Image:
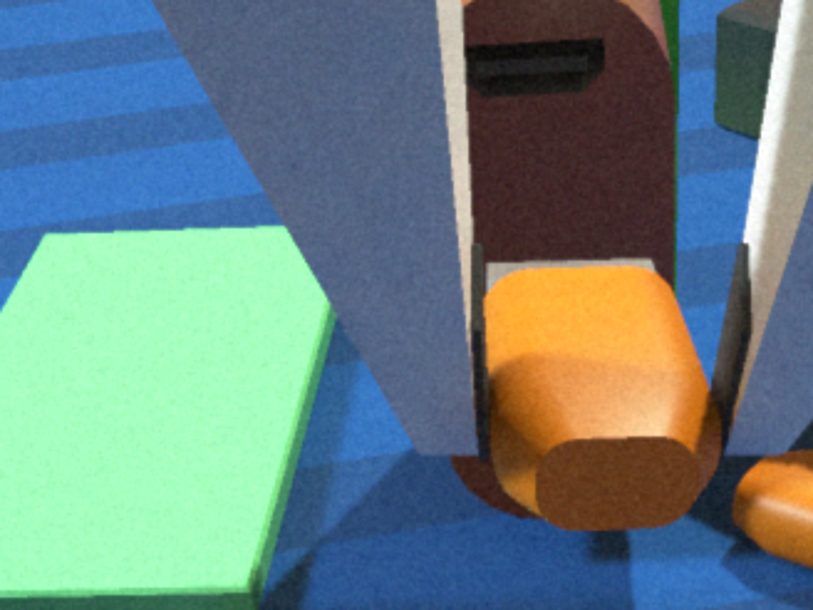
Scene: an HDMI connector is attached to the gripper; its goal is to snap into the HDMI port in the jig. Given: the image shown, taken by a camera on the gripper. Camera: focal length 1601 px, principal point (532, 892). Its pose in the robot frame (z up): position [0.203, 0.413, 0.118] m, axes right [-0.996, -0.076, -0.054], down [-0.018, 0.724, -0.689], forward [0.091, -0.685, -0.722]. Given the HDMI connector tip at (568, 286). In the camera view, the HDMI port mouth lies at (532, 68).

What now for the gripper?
Swing the HDMI connector's tail end 4° to the left and 6° further from the camera, pivoting on its leading end. Roll it 3° anticlockwise, as seen from its tail end. Shift the HDMI connector 2.8 mm to the left and 4.7 mm nearer to the camera. Then push it straight in.

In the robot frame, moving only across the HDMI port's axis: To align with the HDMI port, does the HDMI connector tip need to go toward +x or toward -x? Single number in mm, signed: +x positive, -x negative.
2.7

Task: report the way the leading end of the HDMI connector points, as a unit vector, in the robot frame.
[0.15, -0.98, -0.10]

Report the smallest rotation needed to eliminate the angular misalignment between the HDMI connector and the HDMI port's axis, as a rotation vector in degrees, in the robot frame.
[-6, 0, -4]

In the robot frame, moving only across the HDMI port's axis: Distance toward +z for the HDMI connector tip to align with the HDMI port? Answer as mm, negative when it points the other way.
4.7

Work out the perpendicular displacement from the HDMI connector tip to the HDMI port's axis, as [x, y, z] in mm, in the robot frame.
[2.7, 0.2, 4.7]

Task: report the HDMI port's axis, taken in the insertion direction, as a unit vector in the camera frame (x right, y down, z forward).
[0.00, -0.72, 0.69]

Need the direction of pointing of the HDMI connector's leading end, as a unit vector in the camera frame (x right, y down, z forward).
[-0.07, -0.65, 0.76]

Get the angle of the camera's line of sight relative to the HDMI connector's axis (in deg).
20°

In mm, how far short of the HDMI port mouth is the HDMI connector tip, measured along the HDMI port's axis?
37.6 mm

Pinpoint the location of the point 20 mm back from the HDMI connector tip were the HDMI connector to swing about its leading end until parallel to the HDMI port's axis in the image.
(573, 406)

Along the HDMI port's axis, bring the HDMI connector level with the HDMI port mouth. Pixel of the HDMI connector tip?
(561, 116)

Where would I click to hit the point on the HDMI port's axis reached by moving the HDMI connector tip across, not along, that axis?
(533, 234)
